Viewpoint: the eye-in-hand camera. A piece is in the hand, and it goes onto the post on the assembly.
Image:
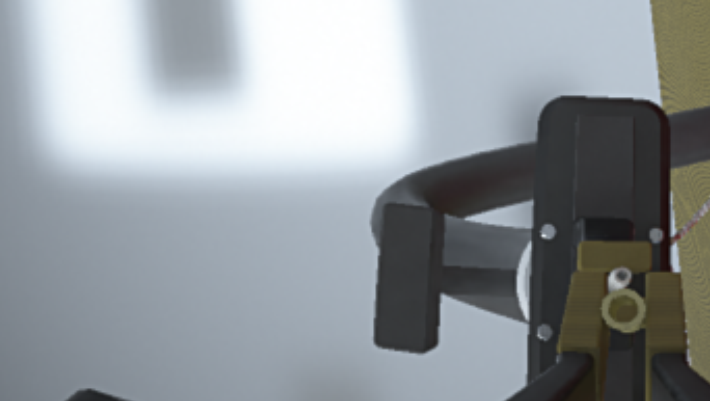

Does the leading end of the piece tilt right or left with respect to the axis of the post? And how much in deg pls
right, 7°

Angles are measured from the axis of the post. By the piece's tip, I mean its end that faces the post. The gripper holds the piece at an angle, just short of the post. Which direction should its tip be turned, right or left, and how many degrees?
Left, 7 degrees

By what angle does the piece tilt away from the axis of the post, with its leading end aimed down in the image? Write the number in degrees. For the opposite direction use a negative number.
0

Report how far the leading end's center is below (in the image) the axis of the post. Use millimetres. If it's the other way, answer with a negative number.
9

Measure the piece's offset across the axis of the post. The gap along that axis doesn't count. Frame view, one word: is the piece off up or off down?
down
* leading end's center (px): x=628, y=315
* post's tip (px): x=622, y=275
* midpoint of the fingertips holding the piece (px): x=627, y=304
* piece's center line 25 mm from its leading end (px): x=623, y=309
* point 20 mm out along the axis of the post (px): x=630, y=265

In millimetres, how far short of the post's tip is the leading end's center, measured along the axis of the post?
Hard to tell from nearly end-on: probably 0 to 9 mm. A look from the side would settle it.
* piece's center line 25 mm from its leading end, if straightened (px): x=640, y=310
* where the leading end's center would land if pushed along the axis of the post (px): x=626, y=316
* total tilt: 7°
